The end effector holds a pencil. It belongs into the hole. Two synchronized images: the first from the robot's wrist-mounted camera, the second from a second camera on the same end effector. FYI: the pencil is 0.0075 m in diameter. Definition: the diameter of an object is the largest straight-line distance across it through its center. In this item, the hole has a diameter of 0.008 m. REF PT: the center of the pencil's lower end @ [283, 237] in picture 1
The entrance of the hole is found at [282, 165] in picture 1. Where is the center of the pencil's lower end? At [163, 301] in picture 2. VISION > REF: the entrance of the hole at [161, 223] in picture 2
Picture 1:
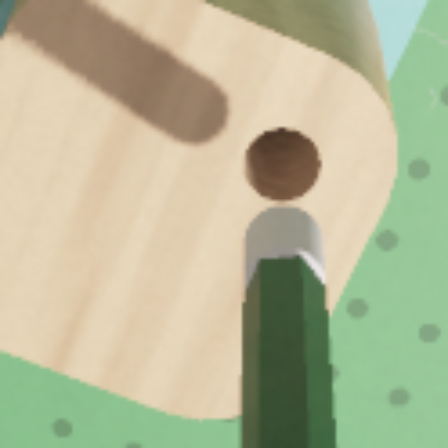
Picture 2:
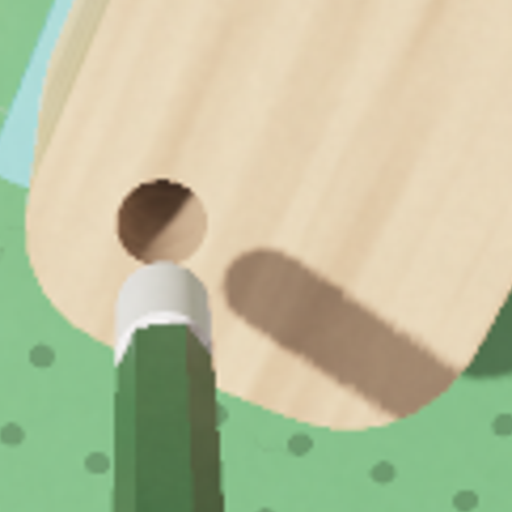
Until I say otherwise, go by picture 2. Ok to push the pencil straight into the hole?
Yes. It's lined up and straight, so guide it straight in.
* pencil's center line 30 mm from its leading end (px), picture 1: [286, 391]
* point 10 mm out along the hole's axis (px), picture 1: [283, 204]
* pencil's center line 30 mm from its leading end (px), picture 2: [167, 482]
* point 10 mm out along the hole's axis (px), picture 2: [162, 268]
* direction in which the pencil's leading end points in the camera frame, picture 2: [0.01, -0.53, 0.85]
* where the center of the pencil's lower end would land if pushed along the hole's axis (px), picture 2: [161, 220]
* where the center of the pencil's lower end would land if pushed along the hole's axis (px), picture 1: [281, 167]
